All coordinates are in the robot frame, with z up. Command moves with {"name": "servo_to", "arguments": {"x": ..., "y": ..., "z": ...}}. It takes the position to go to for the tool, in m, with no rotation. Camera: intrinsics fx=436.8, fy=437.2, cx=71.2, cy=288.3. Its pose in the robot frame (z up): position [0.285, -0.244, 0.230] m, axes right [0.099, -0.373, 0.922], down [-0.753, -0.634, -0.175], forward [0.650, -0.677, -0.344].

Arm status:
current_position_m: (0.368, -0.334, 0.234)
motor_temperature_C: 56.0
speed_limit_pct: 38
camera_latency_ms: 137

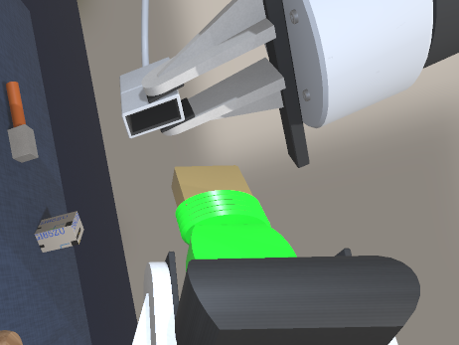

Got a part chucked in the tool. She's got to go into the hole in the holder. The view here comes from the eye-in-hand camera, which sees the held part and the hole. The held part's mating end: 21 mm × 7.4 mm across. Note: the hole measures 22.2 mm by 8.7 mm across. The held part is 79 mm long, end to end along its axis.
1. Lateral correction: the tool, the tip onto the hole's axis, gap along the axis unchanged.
{"name": "servo_to", "arguments": {"x": 0.367, "y": -0.344, "z": 0.220}}

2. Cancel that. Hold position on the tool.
{"name": "servo_to", "arguments": {"x": 0.368, "y": -0.334, "z": 0.234}}
